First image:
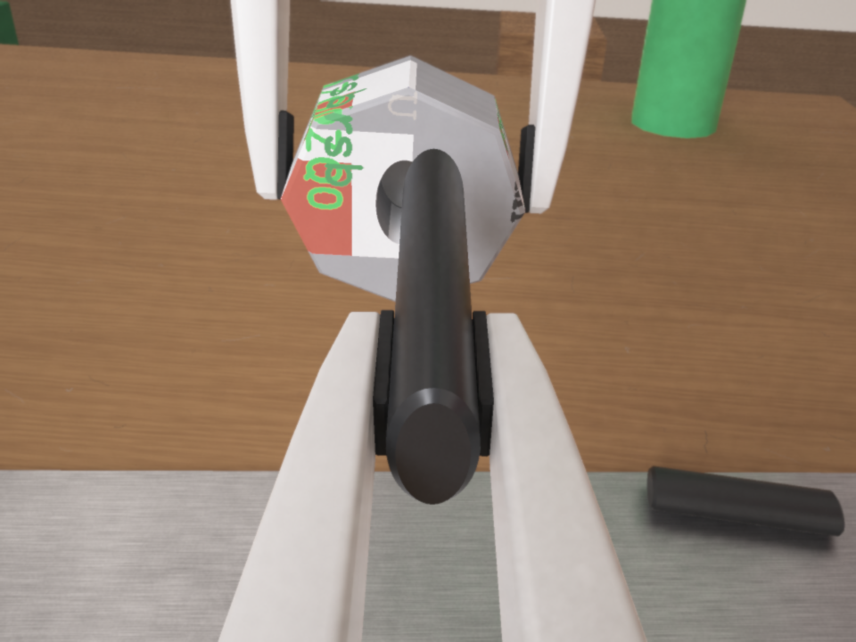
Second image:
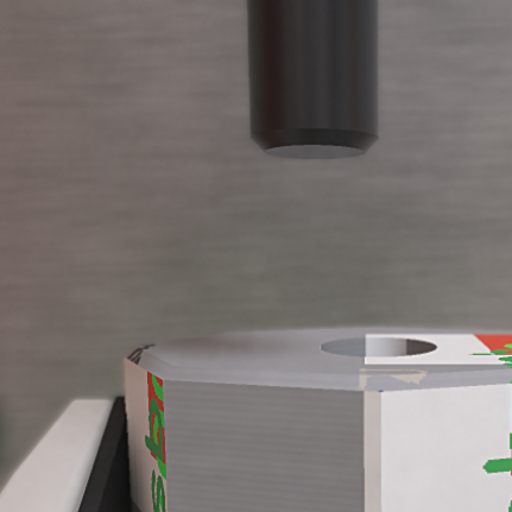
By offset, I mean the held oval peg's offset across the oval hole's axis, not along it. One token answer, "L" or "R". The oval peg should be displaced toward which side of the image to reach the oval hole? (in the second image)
R

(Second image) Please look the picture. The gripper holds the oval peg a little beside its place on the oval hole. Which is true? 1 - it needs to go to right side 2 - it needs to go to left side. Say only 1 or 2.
1

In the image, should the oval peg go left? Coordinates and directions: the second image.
No

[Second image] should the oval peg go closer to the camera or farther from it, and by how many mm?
farther from the camera, 12.3 mm
